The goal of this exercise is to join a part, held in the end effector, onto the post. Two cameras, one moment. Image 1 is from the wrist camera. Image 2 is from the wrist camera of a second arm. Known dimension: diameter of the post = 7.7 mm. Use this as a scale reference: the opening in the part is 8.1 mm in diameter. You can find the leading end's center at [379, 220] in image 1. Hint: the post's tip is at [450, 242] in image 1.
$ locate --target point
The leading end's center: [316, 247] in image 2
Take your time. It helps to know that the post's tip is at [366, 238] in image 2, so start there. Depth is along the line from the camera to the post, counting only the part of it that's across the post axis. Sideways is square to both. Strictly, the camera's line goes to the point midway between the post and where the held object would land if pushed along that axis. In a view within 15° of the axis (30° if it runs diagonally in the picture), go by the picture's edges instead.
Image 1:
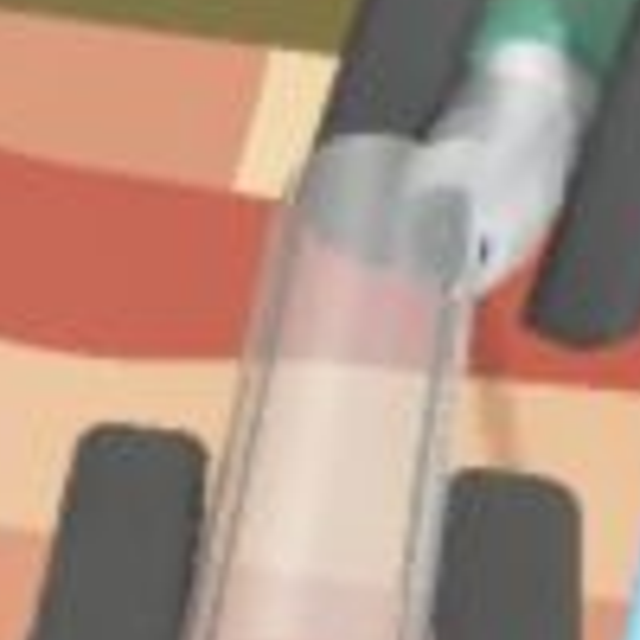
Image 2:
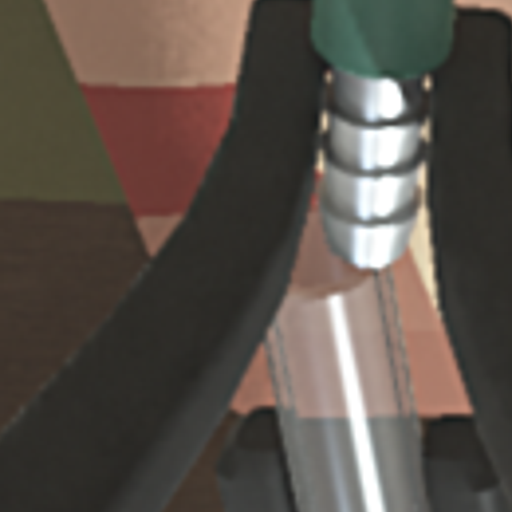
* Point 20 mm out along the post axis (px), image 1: [337, 433]
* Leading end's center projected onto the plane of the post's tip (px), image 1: [385, 211]
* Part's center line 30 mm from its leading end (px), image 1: [314, 588]
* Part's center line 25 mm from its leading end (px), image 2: [365, 502]
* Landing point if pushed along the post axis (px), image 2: [317, 235]
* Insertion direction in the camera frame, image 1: [0.33, -0.32, 0.89]

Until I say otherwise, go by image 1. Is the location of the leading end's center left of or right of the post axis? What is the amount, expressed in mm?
Left, 4 mm

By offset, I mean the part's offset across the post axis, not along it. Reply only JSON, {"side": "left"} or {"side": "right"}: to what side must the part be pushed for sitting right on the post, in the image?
{"side": "right"}

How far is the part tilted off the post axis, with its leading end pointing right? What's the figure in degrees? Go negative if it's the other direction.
-12

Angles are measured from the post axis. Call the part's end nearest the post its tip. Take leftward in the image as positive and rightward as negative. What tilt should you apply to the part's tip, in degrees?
-12°
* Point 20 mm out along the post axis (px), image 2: [350, 451]
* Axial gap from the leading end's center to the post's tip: 1 mm

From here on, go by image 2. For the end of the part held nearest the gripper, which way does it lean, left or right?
right

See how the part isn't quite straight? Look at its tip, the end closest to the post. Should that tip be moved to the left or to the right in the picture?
Right

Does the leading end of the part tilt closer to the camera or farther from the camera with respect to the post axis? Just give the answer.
Closer
